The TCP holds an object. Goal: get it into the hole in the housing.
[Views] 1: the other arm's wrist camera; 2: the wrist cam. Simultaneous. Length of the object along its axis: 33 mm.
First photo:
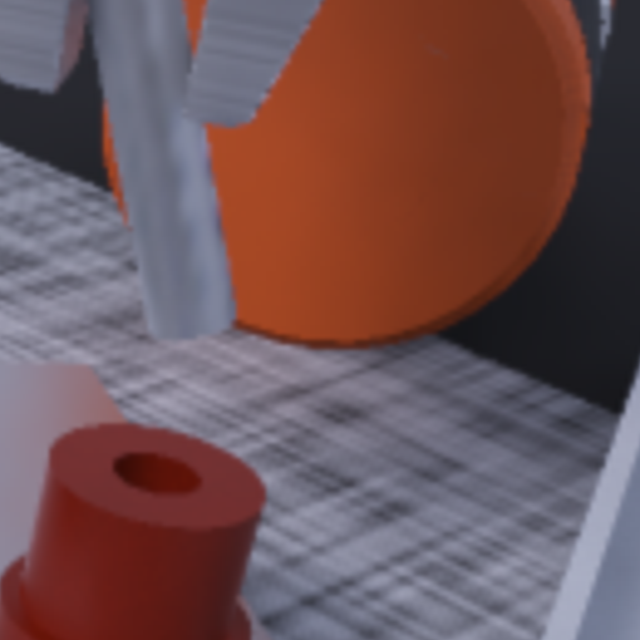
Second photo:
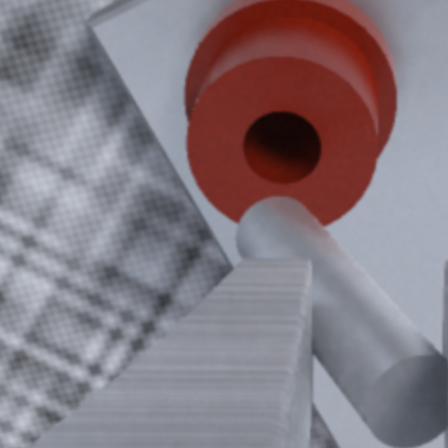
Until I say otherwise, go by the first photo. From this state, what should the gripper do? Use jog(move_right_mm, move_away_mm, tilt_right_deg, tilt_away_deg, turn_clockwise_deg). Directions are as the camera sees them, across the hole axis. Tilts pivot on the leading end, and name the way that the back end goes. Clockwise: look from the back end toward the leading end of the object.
jog(0.0, -3.5, 22, 1, 0)
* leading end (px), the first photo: (192, 322)
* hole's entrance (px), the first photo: (156, 473)
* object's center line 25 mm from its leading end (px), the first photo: (141, 40)
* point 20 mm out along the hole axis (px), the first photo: (207, 262)
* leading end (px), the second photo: (275, 234)
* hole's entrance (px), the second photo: (282, 147)
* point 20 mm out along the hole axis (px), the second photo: (267, 231)
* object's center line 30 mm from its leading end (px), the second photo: (398, 382)
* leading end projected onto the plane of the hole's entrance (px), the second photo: (284, 180)
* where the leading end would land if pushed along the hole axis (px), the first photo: (160, 457)
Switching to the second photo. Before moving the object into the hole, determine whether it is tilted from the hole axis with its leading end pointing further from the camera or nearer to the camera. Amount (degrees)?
further, 6°
